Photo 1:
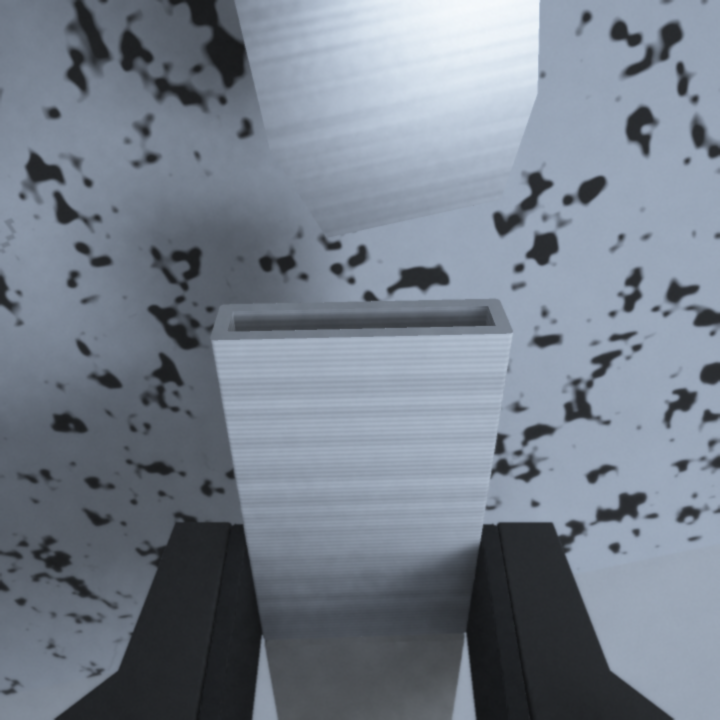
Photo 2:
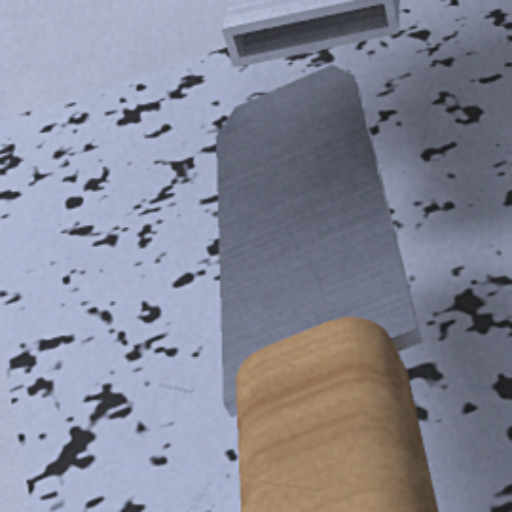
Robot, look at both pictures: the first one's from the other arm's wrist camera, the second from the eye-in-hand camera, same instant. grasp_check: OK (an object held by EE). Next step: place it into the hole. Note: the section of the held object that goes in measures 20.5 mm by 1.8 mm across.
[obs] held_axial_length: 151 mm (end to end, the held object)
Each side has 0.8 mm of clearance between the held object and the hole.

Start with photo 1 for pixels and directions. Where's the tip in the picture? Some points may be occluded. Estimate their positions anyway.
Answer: (413, 216)
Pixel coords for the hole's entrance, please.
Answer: (361, 318)
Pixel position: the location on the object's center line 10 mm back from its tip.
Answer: (399, 89)
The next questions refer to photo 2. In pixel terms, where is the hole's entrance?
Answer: (310, 31)
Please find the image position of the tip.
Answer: (284, 88)
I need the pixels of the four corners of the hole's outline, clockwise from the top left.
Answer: (232, 35), (384, 3), (389, 26), (239, 57)
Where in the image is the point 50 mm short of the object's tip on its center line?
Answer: (308, 271)
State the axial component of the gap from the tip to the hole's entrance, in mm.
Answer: 7 mm
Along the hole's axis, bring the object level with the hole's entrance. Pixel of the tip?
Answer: (288, 65)
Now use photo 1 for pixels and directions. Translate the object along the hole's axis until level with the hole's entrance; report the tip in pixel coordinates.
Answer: (410, 293)
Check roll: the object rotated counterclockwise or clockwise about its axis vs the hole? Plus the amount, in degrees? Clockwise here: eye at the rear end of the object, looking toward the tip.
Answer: Counterclockwise, 9 degrees
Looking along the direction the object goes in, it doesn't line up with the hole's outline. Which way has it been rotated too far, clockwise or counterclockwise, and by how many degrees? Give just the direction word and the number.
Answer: counterclockwise 9
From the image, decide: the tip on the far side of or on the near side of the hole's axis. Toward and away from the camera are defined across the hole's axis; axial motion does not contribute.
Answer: Far side
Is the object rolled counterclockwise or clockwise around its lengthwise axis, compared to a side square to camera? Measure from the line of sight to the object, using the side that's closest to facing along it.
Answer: Counterclockwise
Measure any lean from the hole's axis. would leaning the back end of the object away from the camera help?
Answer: yes
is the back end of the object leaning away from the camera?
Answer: no
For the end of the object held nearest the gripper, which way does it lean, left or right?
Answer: left
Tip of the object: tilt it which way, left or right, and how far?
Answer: 8° to the left
